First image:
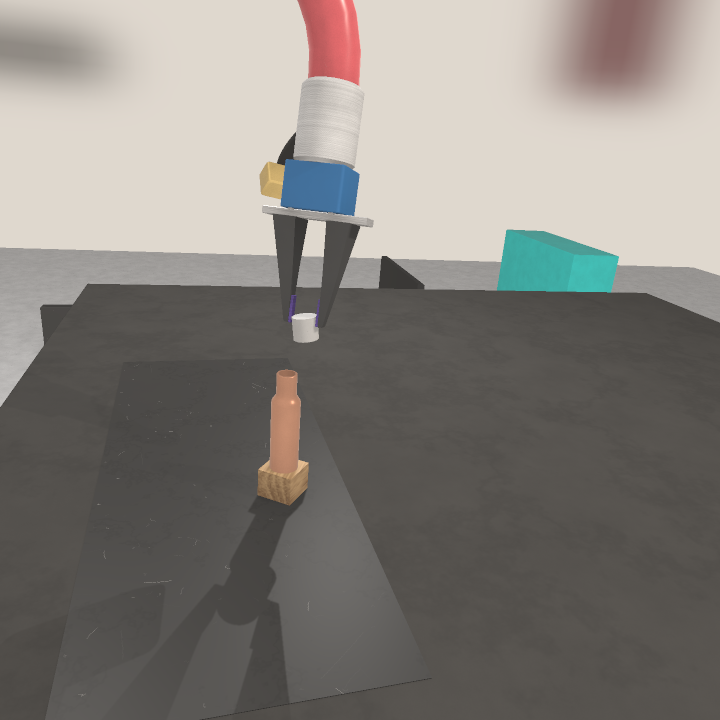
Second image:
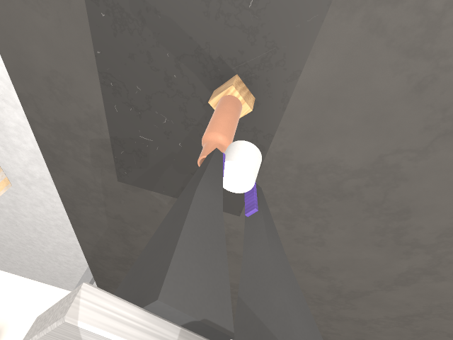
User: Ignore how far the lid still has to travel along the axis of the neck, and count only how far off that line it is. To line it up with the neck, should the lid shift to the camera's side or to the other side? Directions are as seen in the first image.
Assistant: the camera's side

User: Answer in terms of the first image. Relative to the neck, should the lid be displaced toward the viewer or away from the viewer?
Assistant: Toward the viewer

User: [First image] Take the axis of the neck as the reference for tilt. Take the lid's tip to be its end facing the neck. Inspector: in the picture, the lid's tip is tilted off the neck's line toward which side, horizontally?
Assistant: Right

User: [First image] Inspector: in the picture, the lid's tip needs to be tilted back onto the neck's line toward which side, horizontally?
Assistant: Left

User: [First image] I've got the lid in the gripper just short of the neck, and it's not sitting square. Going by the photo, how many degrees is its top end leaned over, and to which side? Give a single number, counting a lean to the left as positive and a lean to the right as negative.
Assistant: 7°

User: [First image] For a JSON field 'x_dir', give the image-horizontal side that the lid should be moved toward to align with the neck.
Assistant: left

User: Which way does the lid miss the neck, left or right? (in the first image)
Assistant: right

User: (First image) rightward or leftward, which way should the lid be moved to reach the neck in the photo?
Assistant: leftward
